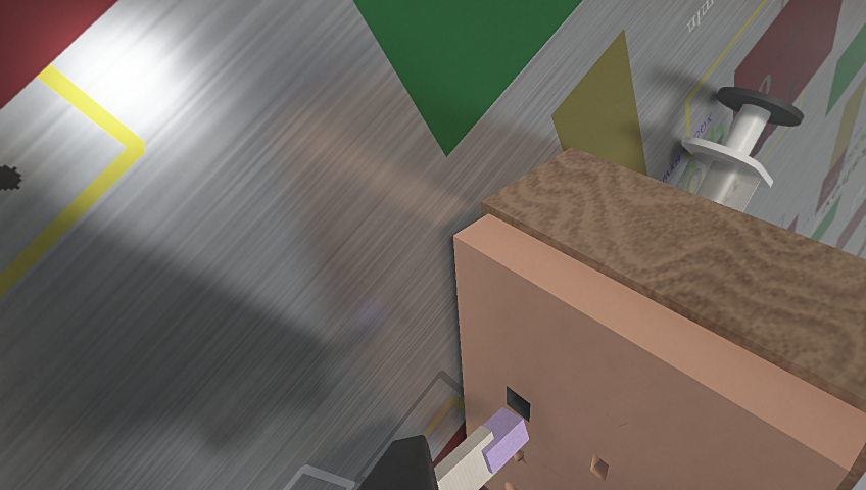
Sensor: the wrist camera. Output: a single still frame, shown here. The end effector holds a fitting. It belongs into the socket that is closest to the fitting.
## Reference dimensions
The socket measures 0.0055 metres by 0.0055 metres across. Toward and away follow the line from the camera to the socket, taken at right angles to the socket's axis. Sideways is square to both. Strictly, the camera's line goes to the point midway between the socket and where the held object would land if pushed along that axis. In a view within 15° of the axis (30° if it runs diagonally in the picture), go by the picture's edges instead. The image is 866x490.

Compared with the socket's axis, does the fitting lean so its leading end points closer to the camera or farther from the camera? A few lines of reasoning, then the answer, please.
If it were straight, the fitting would be seen about 65° from end-on
It's seen about 67° from end-on
Its back end leans 67 - 65 = 2° farther from the camera, so its leading end points closer to the camera
So: Closer
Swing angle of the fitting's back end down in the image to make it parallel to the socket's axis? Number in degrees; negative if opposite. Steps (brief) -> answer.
Leading end at [516, 422]
10 mm back along its center line: [474, 462]
If it were straight, that would be at [474, 460]
The difference has a component of 0.9 px down in the image
At about 6.56 px/mm, that's 0.9 / 6.56 = 0.1 mm
Its back end leans asin(0.1 / 10) = 1° that way, so its leading end points up in the image
So: -1
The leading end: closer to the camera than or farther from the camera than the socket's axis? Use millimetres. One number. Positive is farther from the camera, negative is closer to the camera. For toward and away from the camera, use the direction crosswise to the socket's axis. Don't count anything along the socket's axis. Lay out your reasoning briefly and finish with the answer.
Leading end at [516, 422], socket at [518, 404]
Gap along the axis ≈ 3.9 mm
Pushed straight in, it lands at [531, 408]
Its miss has a component of 6.7 px closer to the camera
Scale that way ≈ 2.6 px/mm
Offset = 6.7 / 2.6 = 2.6 mm
So: -2.6
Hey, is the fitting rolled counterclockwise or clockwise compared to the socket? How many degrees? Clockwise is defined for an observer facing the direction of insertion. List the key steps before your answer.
Across its leading end, its midline runs from [506, 416] to [526, 429]
Matched to the socket, that would run from [505, 414] to [527, 431]
So it's rolled about 16° counterclockwise
So: 16° counterclockwise
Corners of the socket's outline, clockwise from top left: [506, 385], [530, 404], [529, 422], [506, 404]
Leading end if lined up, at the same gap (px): [503, 417]
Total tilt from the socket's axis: 2°
